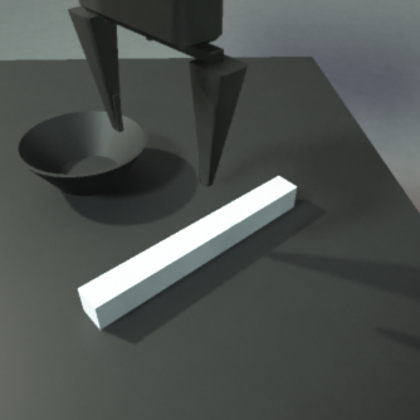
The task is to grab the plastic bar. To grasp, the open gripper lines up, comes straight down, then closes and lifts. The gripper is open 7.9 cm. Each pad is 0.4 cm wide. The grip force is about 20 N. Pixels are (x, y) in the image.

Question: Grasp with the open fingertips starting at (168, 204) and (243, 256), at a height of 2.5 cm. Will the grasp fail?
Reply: Yes.
